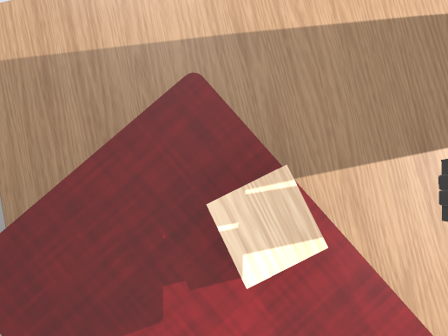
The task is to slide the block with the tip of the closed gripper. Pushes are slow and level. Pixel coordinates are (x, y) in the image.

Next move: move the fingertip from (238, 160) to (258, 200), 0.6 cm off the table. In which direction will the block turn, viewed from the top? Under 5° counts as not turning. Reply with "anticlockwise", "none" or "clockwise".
none
